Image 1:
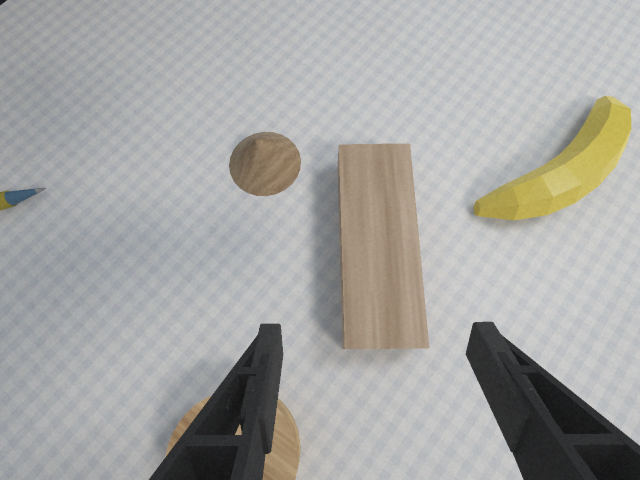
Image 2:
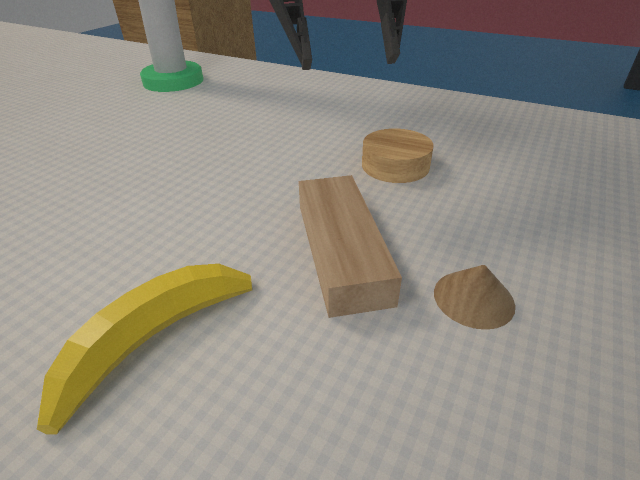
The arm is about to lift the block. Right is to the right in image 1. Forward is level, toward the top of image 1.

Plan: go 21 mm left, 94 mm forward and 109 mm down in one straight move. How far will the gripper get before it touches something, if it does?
About 119 mm
